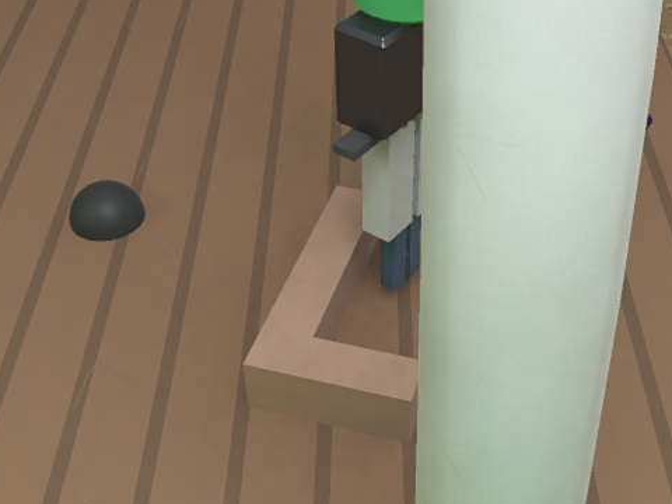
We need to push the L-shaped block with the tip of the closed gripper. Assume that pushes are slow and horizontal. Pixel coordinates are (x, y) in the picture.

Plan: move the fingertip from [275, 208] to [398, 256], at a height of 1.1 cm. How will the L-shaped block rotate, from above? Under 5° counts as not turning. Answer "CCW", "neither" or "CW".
CW
